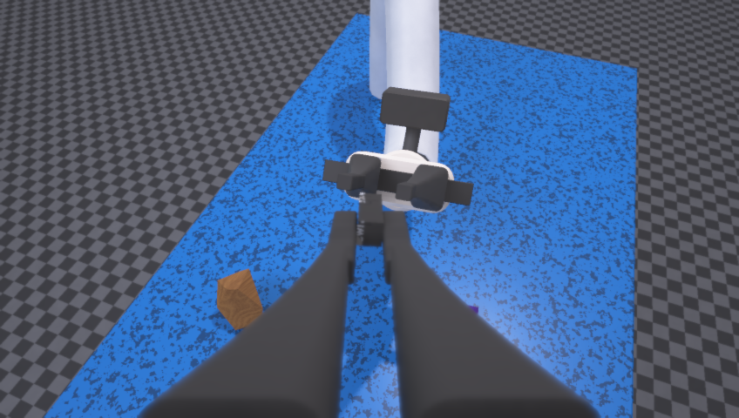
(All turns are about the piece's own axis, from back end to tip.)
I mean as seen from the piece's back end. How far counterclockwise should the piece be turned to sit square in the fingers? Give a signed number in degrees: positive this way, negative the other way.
+4.6
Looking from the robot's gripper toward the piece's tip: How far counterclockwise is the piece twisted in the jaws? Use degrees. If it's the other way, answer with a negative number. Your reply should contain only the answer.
-4.6
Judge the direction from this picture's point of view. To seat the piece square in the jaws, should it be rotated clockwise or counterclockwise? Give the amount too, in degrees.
counterclockwise, 4.6°
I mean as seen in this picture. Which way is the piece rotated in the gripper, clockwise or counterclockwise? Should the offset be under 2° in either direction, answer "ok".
clockwise
